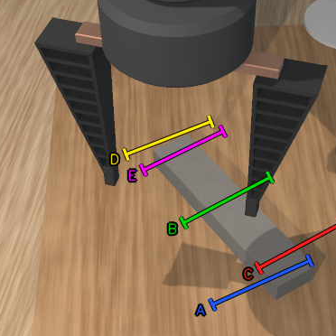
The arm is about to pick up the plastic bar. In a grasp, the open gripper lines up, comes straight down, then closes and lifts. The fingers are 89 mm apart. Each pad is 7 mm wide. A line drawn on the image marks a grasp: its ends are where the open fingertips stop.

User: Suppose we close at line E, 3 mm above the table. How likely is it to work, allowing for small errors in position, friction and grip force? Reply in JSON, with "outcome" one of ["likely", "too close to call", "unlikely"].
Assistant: {"outcome": "likely"}
